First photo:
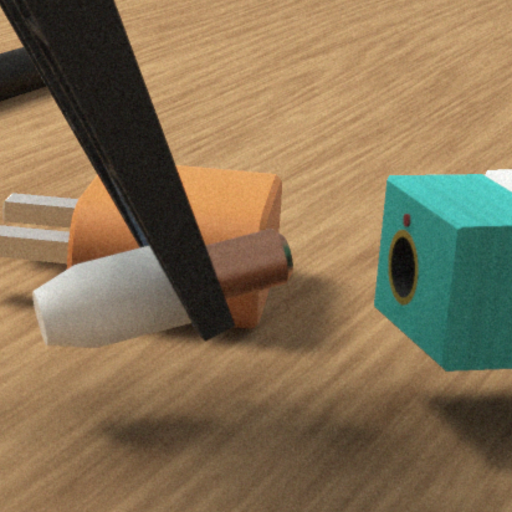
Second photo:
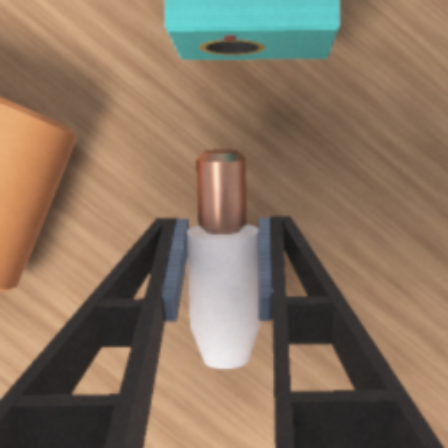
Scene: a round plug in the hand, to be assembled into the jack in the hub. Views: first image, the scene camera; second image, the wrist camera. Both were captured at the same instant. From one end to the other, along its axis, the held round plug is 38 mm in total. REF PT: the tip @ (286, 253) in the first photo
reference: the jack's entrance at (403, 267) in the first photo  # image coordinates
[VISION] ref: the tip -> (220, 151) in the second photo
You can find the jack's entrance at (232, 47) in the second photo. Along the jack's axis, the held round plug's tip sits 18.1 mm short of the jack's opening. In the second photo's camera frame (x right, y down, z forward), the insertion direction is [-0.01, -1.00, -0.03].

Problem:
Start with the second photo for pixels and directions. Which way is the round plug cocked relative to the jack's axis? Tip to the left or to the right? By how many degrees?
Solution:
1° left

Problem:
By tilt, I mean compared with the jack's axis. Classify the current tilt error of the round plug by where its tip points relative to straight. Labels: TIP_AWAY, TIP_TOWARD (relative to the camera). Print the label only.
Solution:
TIP_TOWARD

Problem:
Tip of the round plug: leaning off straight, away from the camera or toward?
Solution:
Toward

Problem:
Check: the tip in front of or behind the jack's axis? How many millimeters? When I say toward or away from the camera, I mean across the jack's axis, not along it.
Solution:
2 mm in front

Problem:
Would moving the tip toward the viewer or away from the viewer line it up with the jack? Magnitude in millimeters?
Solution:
2 mm away

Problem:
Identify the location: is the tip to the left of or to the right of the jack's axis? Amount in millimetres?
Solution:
2 mm left

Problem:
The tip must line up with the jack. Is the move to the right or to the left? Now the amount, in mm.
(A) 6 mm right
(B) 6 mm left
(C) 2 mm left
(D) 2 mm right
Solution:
D
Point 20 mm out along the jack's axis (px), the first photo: (277, 270)
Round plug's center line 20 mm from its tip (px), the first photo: (159, 287)
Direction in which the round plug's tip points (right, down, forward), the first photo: [0.96, -0.25, 0.13]
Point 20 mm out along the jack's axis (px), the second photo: (234, 163)
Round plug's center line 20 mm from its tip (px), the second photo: (223, 263)
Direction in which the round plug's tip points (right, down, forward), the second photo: [-0.01, -0.96, -0.27]
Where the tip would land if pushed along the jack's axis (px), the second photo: (219, 45)
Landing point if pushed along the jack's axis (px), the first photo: (398, 251)

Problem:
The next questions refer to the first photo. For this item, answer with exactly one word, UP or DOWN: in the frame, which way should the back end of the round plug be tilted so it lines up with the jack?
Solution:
UP

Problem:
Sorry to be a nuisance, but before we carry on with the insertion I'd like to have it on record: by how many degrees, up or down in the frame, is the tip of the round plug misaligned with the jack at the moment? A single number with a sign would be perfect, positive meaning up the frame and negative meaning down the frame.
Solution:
+13°
